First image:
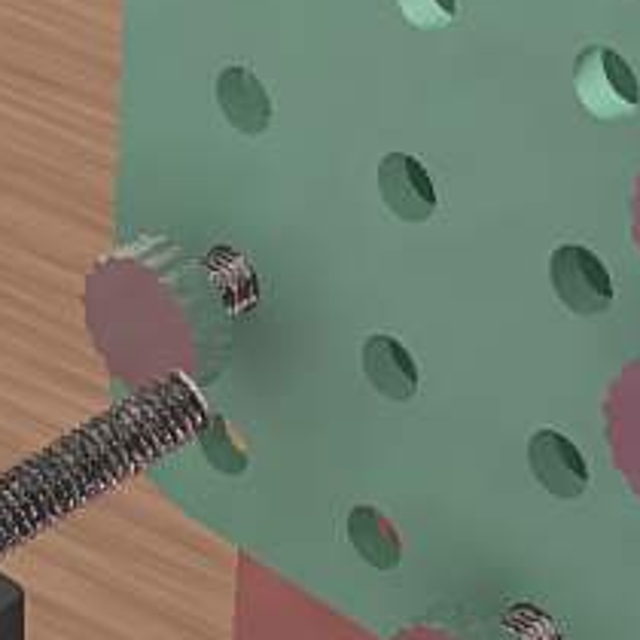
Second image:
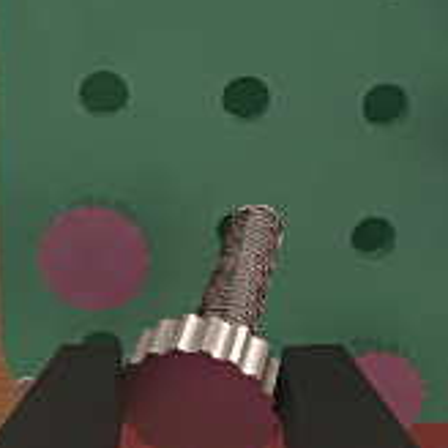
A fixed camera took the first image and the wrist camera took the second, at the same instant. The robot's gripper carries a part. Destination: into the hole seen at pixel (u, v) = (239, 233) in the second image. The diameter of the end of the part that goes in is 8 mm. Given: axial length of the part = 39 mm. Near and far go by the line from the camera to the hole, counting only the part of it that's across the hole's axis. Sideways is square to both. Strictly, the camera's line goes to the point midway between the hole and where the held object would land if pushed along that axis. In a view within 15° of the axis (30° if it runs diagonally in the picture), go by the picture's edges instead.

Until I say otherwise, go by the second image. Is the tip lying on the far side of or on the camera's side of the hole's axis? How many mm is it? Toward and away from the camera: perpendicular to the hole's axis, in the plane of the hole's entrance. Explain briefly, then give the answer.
The second image: tip at [257, 225], hole at [239, 233]
The first image: tip at [192, 398], hole at [389, 368]
Let g be the gap along the axis, d the offset away from the second image's camera, and s the offset to the right in the second image
s ≈ 3.2 mm
In the second image it looks -0.9 mm out along the axis: 0.33 g + 0.94 d - 0.02 s = -0.9
In the first image it looks 19.7 mm out along the axis: 0.77 g + 0.4 d - 0.5 s = 19.7
Solving: g = 34.4 mm, d = -13.0 mm
Final answer: camera's side, 13.0 mm
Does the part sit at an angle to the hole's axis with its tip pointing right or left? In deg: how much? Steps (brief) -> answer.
Tip at [257, 225]
30 mm back along its center line: [213, 360]
If it were straight, that would be at [271, 309]
The difference has a component of 65.0 px left
At about 8.41 px/mm, that's 65.0 / 8.41 = 7.7 mm
Its rear end leans asin(7.7 / 30) = 15° that way, so its tip points right
Final answer: right, 15°
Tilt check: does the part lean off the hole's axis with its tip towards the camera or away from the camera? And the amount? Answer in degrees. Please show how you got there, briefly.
Tip at [257, 225]
30 mm back along its center line: [213, 360]
If it were straight, that would be at [271, 309]
The difference has a component of 50.0 px away from the camera
At about 7.58 px/mm, that's 50.0 / 7.58 = 6.6 mm
Its rear end leans asin(6.6 / 30) = 13° that way, so its tip points towards the camera
Final answer: towards, 13°
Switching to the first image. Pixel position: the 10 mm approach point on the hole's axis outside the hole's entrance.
[332, 403]
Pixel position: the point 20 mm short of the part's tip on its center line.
[37, 493]
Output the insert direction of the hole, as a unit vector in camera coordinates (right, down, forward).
[0.67, -0.36, 0.65]
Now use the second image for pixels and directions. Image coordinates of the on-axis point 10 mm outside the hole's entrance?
[241, 252]
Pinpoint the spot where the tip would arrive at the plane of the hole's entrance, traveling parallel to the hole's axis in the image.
[247, 162]
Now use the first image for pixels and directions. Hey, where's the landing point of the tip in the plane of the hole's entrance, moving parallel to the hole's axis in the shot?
[403, 274]
